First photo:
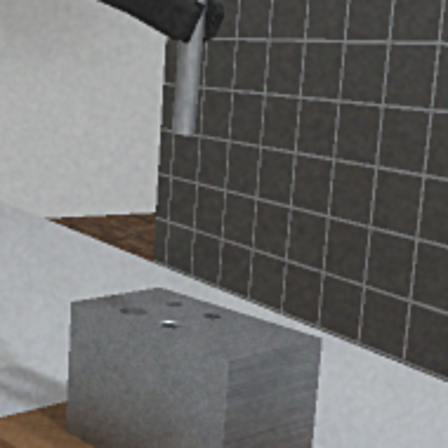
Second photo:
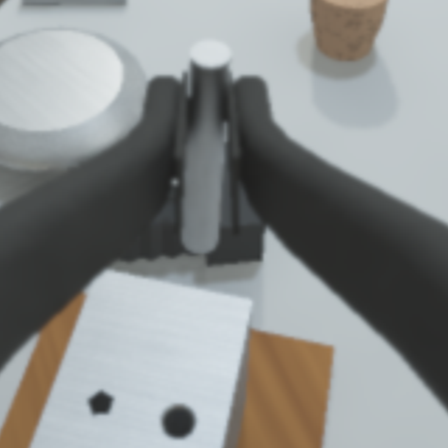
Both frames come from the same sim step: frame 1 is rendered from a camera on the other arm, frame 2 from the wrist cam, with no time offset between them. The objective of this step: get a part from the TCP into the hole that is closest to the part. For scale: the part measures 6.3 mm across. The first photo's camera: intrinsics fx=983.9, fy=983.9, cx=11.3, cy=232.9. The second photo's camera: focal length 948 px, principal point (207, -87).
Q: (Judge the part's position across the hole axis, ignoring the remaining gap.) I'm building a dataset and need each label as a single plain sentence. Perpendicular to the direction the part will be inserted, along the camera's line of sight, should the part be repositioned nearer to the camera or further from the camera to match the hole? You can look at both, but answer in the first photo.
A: It should be repositioned further from the camera.
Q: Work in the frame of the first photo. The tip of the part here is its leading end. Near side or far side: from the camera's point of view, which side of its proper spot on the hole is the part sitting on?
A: Near side
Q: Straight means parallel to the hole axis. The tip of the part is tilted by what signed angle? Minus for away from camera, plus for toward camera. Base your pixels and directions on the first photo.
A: -2.7°
